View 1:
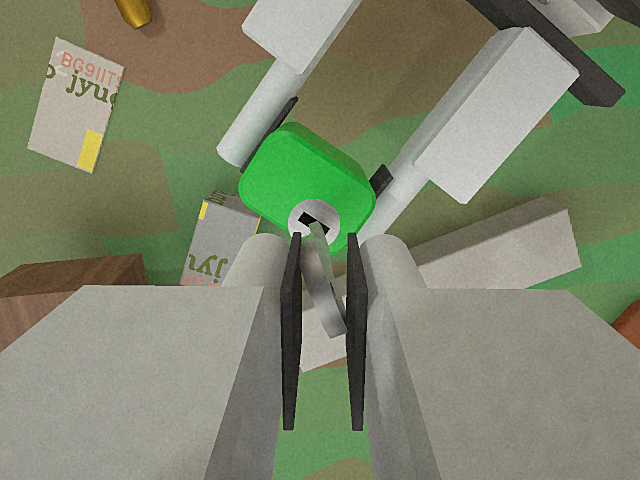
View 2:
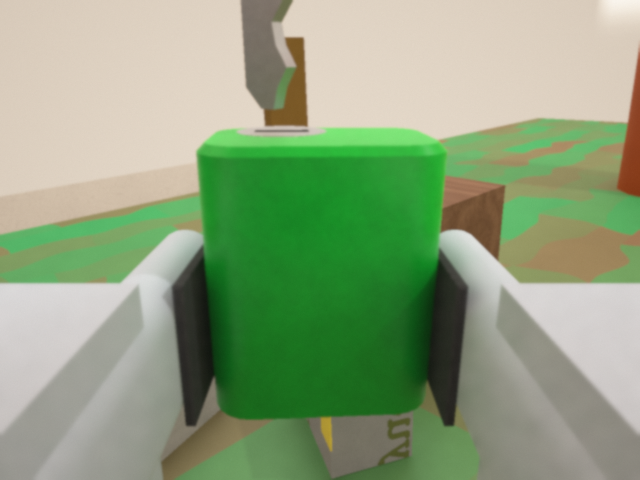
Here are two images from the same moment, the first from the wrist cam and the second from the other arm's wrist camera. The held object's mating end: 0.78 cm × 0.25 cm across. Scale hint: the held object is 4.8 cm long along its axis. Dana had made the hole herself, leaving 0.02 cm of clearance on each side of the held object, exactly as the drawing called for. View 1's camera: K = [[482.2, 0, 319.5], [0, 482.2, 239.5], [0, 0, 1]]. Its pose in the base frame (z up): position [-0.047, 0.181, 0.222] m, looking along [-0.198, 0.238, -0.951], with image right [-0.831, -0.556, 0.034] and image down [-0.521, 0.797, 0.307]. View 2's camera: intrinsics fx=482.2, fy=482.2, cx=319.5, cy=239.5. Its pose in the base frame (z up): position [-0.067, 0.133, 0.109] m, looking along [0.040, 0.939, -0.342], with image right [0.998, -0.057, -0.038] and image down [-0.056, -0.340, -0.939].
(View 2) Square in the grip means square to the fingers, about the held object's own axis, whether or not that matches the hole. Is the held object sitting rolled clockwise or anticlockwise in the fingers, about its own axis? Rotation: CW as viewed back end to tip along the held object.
anticlockwise
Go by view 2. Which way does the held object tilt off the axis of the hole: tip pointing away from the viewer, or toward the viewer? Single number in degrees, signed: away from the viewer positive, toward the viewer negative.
2
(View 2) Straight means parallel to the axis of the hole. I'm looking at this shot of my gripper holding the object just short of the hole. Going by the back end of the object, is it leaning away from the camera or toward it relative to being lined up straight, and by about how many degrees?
Toward the camera, 2°
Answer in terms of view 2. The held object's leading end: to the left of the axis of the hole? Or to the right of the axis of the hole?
left
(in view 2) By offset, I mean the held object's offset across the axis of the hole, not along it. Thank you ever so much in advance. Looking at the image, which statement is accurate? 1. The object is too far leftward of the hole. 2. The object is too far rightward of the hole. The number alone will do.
1
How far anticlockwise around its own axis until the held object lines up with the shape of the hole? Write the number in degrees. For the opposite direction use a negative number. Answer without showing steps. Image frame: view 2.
35
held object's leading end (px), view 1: x=318, y=230
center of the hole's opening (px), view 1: x=314, y=224
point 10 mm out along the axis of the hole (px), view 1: x=313, y=235
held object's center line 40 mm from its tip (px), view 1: x=323, y=286
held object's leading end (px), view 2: x=272, y=108
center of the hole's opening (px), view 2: x=281, y=131
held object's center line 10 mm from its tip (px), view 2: x=269, y=37
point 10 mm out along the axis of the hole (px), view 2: x=280, y=62
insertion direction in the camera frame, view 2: [0.00, 0.94, 0.33]
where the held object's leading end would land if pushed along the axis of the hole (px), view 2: x=272, y=131
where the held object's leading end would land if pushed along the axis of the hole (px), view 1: x=318, y=227
